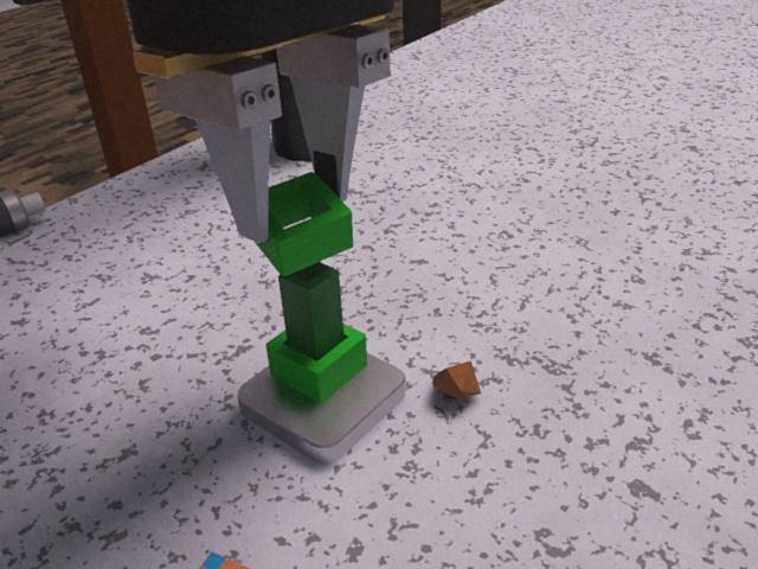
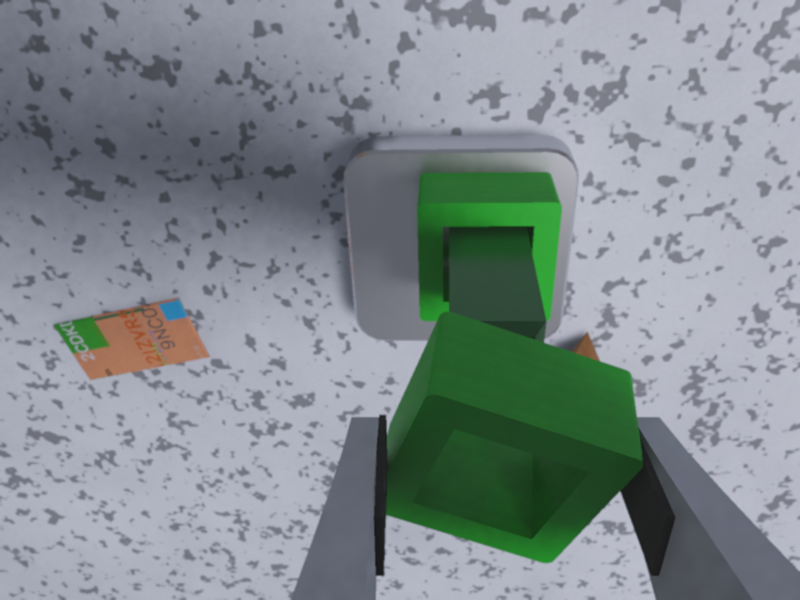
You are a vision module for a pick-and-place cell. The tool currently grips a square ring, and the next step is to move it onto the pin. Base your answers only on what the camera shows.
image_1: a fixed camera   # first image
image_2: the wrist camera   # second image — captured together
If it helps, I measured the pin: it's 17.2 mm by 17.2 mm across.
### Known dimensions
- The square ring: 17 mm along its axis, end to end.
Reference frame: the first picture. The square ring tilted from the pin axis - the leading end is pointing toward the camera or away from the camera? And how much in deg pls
Away, 9°
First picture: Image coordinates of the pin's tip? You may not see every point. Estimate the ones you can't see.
(307,269)
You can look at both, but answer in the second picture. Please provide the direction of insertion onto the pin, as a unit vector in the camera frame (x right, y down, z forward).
[0.05, -0.55, 0.83]
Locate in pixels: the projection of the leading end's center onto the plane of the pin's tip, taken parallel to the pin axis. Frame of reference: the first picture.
(303,267)
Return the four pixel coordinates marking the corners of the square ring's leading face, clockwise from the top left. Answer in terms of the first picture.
(246,232), (315,205), (355,247), (282,278)
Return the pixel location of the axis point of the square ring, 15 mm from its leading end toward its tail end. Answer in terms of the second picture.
(496,477)
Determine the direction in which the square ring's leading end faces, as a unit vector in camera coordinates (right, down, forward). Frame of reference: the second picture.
[0.16, -0.64, 0.75]
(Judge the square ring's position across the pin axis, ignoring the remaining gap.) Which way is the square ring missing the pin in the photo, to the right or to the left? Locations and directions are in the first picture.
It's missing it to the left.
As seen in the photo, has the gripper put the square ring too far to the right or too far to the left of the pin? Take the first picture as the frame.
It has put it too far to the left.
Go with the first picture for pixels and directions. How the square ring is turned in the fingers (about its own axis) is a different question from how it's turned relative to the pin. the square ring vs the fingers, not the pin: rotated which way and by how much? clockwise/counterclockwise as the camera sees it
clockwise, 17°
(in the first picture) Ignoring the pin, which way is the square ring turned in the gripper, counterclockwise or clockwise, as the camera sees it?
It's turned clockwise in the gripper.
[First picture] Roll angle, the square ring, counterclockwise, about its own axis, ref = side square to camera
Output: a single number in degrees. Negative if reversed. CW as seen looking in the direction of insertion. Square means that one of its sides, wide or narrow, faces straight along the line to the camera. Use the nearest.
24
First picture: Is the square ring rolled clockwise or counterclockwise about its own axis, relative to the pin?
Clockwise
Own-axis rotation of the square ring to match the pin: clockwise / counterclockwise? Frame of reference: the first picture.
Counterclockwise
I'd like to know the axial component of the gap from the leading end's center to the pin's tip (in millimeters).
13 mm
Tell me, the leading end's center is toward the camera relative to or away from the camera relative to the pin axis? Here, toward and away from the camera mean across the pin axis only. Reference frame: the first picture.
Away
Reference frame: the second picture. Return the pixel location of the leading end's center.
(501,402)
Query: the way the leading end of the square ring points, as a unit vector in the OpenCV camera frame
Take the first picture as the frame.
[0.02, 0.71, 0.70]
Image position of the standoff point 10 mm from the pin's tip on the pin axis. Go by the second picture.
(500,402)
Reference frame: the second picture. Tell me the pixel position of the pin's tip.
(496,365)
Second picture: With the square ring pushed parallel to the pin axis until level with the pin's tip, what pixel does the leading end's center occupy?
(496,354)
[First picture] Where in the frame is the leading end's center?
(299,239)
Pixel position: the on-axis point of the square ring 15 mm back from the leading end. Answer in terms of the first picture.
(296,208)
